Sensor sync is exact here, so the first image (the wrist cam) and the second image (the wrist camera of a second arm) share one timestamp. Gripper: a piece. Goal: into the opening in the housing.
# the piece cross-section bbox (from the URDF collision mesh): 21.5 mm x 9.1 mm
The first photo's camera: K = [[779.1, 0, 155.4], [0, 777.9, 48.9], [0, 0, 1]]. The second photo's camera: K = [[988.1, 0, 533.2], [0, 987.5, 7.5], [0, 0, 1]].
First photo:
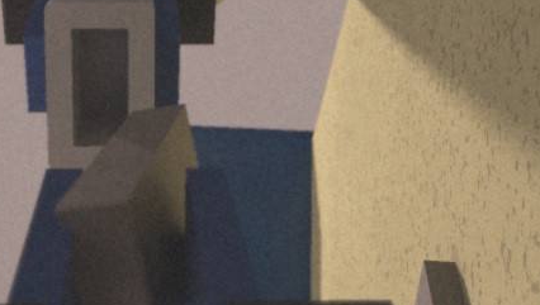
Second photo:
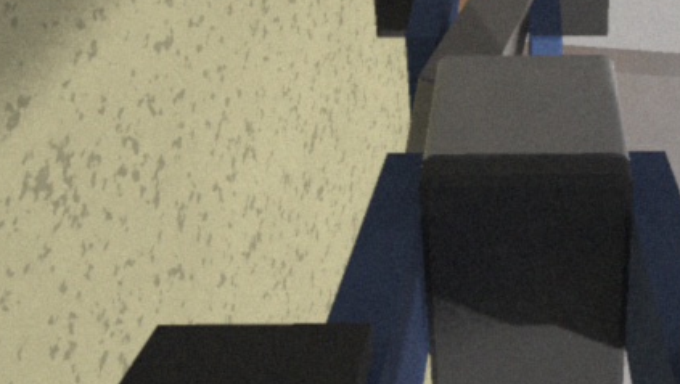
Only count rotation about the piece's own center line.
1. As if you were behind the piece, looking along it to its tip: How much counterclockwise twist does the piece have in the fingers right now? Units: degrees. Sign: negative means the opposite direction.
12.4
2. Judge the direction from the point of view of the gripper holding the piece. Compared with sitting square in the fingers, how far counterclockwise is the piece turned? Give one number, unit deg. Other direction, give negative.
12.4
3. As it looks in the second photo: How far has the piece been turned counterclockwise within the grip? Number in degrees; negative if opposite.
-12.4
